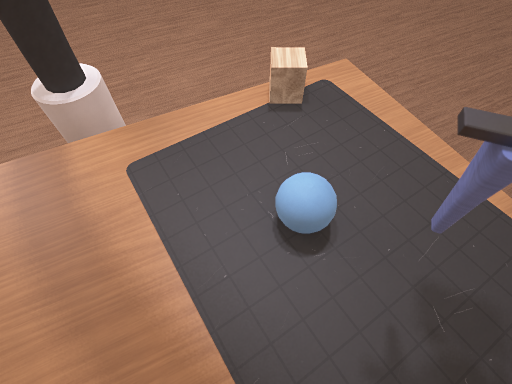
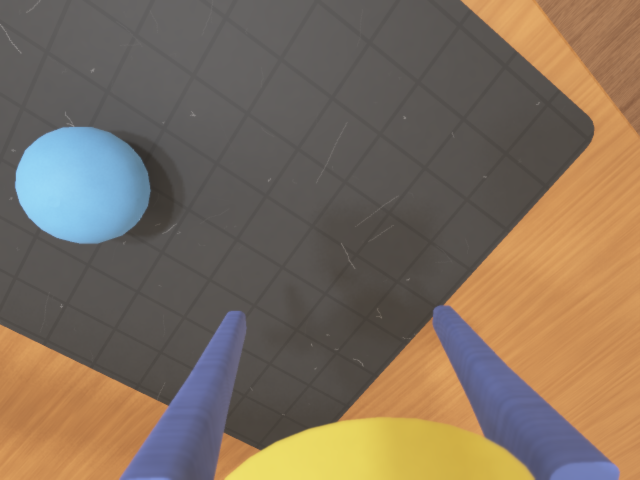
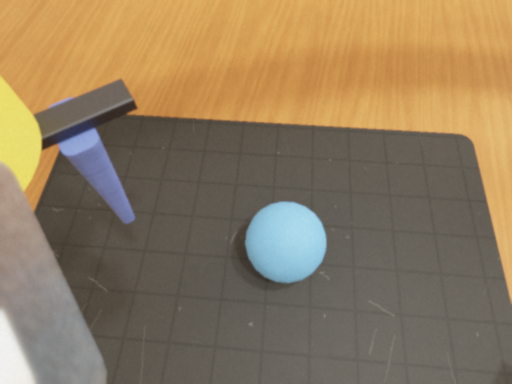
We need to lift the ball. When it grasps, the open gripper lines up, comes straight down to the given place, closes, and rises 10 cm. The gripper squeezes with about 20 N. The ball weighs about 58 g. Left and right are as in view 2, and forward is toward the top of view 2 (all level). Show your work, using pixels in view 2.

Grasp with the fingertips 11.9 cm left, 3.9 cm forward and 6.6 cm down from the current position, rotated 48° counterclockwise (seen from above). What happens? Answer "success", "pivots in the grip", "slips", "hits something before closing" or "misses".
Open fingertips: (47, 230) and (122, 122)
Their height above the table: 3.4 cm
Way in: clear.
The fingers overlap it by 2.3 cm from their tips.
Width at the pads: 5.5 cm
Once gripped, the pads press on it about 10° from head-on.
Weight: about 58 g
Center of mass: (87, 186), 0.2 cm horizontally from the middle of where it's gripped
The pads can hold that.
Answer: success
